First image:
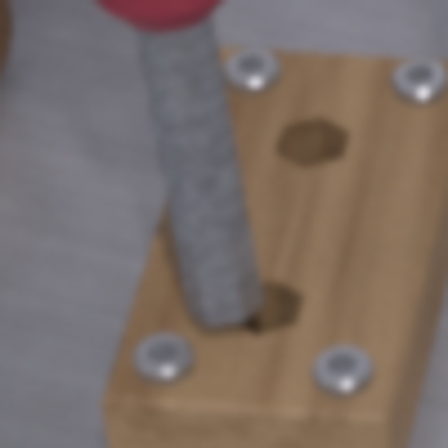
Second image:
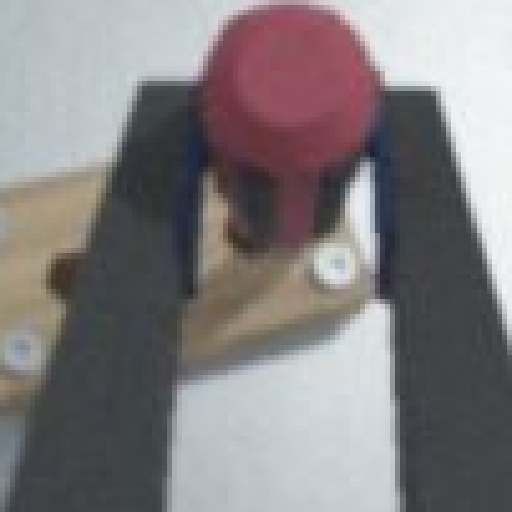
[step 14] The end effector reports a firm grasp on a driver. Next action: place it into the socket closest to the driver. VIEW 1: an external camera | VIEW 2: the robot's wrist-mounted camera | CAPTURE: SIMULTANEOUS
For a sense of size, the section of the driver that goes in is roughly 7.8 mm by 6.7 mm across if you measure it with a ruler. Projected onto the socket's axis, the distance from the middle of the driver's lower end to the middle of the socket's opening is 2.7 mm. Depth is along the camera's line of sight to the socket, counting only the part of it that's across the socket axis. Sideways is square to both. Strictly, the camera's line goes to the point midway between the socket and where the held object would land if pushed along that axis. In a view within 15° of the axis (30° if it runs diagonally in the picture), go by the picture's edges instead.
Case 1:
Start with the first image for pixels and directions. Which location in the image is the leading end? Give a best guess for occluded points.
(227, 311)
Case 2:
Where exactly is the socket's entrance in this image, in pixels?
(265, 307)
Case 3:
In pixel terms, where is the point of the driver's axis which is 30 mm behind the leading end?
(178, 47)
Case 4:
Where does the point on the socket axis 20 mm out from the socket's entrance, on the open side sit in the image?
(245, 160)
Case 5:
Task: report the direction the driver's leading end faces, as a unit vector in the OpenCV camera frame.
[0.09, 0.86, 0.51]
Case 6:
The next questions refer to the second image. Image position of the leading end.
(286, 237)
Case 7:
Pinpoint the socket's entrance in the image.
(251, 231)
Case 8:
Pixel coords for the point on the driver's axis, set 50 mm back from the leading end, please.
(287, 166)
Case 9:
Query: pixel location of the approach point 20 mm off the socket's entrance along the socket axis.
(276, 181)
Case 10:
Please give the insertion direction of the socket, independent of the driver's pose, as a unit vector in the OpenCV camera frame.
[-0.23, 0.43, 0.87]
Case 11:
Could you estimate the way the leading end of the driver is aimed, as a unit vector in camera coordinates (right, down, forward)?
[-0.05, 0.27, 0.96]
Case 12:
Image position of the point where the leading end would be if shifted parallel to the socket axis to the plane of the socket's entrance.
(283, 243)
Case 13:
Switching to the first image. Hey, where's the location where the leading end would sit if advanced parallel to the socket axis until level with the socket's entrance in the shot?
(230, 330)
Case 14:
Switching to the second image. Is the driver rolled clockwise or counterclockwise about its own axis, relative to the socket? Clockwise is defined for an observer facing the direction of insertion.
Clockwise
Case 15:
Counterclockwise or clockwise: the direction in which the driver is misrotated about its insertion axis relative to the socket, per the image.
clockwise
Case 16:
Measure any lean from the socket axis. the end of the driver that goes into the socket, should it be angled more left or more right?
left
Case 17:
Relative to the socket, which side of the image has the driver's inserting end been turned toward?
Right
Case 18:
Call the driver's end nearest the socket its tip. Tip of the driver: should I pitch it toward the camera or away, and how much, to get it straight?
Toward, 14°
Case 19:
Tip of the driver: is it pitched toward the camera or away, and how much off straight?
Away, 14°
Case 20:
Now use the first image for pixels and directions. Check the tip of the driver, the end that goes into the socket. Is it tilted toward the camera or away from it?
Toward the camera
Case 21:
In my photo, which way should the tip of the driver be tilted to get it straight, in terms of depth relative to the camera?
Away from the camera
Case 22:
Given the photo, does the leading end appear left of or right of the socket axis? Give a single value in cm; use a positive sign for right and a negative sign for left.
-0.39
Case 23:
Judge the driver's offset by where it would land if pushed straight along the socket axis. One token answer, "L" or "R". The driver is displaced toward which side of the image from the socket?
L
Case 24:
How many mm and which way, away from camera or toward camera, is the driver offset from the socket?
2.9 mm toward the camera.
